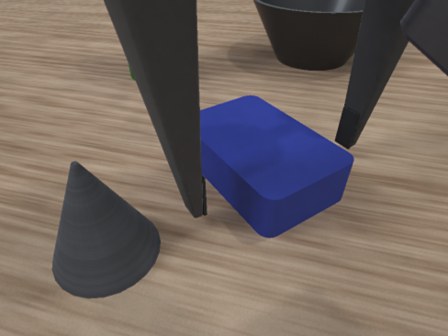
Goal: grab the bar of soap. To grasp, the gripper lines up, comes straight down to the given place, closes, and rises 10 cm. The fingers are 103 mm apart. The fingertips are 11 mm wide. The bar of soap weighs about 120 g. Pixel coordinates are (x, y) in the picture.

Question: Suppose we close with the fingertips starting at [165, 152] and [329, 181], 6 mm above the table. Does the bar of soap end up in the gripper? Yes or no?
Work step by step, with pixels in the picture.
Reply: Way in: a finger hits the bar of soap at [340, 158].
Answer: No
